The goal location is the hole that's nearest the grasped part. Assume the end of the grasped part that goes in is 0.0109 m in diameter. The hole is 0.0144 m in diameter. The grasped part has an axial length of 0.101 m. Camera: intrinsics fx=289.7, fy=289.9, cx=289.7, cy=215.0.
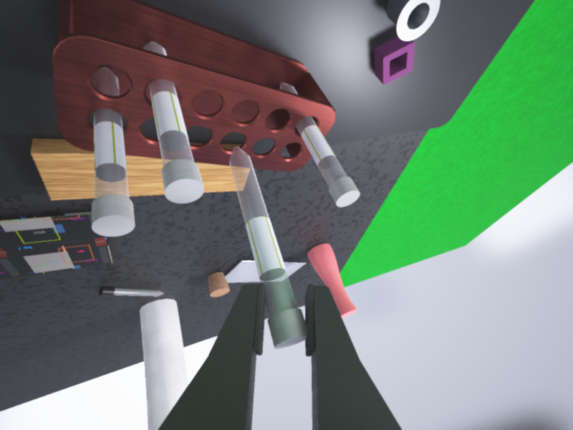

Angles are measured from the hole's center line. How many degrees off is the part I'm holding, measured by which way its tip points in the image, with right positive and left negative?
3°

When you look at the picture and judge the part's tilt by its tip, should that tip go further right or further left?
The tip should go further left.

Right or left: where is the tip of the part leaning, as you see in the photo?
right

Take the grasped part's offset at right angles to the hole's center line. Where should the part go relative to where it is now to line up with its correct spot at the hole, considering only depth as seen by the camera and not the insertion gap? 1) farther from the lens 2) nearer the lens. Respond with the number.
1

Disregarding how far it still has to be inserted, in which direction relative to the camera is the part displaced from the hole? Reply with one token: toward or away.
toward

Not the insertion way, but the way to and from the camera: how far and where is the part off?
5.6 mm too close to the camera

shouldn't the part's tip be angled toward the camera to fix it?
yes

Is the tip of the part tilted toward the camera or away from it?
away

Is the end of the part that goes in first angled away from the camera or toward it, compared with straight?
away
